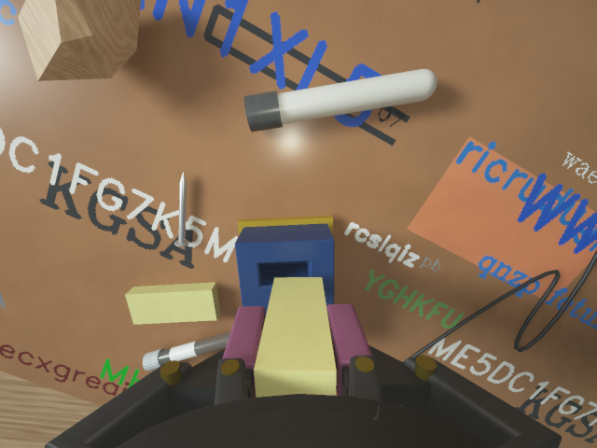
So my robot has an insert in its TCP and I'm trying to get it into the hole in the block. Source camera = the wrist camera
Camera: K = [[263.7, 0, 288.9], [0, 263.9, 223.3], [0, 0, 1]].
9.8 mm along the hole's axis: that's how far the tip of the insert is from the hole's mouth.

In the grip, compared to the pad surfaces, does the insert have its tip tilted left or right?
right
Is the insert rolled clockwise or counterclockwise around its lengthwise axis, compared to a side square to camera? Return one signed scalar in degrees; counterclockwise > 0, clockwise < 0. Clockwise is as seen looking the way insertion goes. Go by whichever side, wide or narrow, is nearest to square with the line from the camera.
+3
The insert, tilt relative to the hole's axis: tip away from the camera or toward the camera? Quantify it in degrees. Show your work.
Tip at [298, 286]
50 mm back along its center line: [295, 384]
If it were straight, that would be at [303, 390]
The difference has a component of 6.2 px toward the camera
At about 3.03 px/mm, that's 6.2 / 3.03 = 2.0 mm
Its tail end leans asin(2.0 / 50) = 2° that way, so its tip points away from the camera
Answer: 2° away
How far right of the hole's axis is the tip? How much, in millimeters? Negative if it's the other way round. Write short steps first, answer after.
Tip at [298, 286], hole at [284, 274]
Gap along the axis ≈ 9.8 mm
Pushed straight in, it lands at [297, 275]
Its miss has a component of 13.0 px right
Scale that way ≈ 2.13 px/mm
Offset = 13.0 / 2.13 = 6.1 mm
Answer: +6.1
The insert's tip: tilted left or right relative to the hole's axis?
right
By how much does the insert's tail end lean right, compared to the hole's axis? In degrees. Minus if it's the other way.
-2
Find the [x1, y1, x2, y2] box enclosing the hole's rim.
[259, 262, 309, 286]
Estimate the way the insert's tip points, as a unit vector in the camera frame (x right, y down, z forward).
[0.05, -0.26, 0.96]
